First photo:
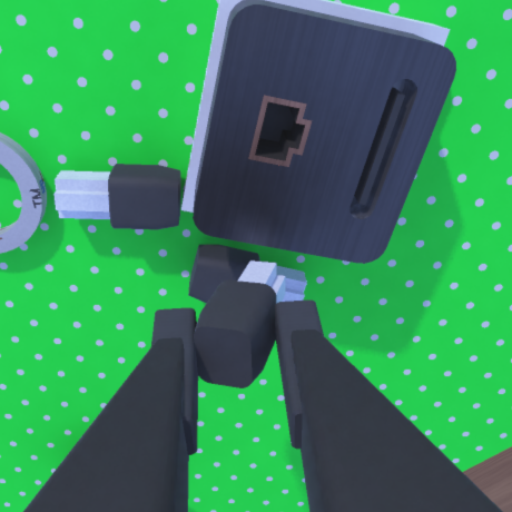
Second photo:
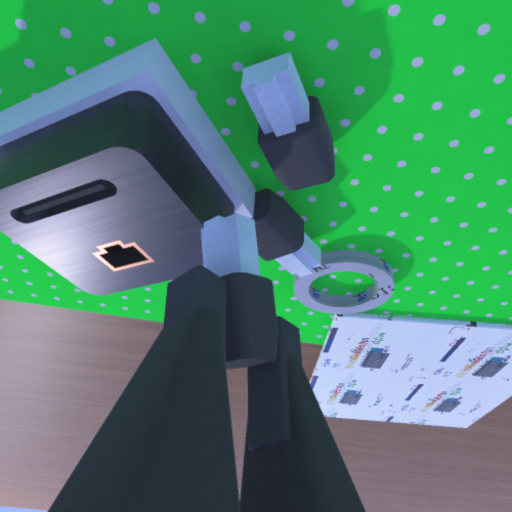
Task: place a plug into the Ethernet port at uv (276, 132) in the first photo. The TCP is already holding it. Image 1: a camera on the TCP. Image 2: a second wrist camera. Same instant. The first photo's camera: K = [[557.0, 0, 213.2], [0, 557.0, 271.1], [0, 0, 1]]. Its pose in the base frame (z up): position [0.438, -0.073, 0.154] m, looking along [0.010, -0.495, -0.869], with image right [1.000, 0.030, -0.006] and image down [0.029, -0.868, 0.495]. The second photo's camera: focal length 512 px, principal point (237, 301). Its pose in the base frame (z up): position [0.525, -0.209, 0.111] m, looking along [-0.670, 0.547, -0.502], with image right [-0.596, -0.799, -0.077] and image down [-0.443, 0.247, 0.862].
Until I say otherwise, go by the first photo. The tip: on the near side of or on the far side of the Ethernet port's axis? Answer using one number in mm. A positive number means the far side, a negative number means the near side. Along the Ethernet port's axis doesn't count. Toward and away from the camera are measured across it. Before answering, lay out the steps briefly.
The first photo: tip at (264, 282), Ethernet port at (276, 132)
The second photo: tip at (227, 223), Ethernet port at (123, 257)
Let g be the gap along the axis, d the offset away from the first photo's camera, and s the offset to the right in the first photo
s ≈ -10.0 mm
In the first photo it looks 33.7 mm out along the axis: 0.29 g + 0.95 d + 0.13 s = 33.7
In the second photo it looks -13.5 mm out along the axis: 0.84 g - 0.51 d - 0.19 s = -13.5
Solving: g = 3.4 mm, d = 35.8 mm
=> 35.8

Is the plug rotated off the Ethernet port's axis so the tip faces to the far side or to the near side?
Far side

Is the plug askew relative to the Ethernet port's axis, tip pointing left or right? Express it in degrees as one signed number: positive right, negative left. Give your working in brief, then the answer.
Tip at (264, 282)
30 mm back along its center line: (228, 347)
If it were straight, that would be at (274, 357)
The difference has a component of 43.1 px left
At about 4.85 px/mm, that's 43.1 / 4.85 = 8.9 mm
Its tail end leans asin(8.9 / 30) = 17° that way, so its tip points right
=> 17

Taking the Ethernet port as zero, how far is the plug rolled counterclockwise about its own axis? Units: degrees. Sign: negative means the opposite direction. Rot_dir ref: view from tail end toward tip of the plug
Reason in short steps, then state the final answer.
Across its tip, its midline runs from (247, 280) to (281, 284)
Matched to the Ethernet port, that would run from (247, 276) to (280, 288)
So it's rolled about 16° counterclockwise
=> 16

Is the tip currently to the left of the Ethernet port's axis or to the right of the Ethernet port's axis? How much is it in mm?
Left, 10.0 mm
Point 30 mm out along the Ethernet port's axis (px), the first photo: (292, 179)
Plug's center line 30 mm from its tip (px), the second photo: (238, 347)
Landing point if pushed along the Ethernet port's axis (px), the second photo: (228, 212)
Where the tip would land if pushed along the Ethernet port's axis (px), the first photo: (263, 275)

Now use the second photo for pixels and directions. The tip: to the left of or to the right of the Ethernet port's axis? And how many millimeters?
Right, 24.7 mm
